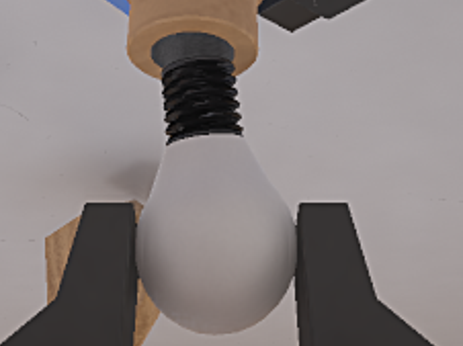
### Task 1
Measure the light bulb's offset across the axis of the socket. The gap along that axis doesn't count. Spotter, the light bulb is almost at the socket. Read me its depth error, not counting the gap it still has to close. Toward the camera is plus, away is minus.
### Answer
-1.9 mm
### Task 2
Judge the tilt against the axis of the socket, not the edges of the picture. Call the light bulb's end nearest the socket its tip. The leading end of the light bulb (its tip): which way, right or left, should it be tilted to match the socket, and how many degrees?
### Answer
Right, 7°
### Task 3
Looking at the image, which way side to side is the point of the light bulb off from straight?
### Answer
Left
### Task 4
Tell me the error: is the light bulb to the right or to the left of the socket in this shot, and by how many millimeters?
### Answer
To the right, 0.8 millimeters
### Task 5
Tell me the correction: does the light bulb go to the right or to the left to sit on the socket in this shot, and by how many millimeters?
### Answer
To the left, 0.8 millimeters
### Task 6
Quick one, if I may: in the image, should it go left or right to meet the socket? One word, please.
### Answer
left
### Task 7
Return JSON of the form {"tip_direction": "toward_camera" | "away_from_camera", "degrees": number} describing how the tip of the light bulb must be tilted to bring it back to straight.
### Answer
{"tip_direction": "away_from_camera", "degrees": 11}
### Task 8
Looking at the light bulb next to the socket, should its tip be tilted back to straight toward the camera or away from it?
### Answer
Its tip should be tilted back away from the camera.
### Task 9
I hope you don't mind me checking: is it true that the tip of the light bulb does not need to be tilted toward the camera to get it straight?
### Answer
Yes
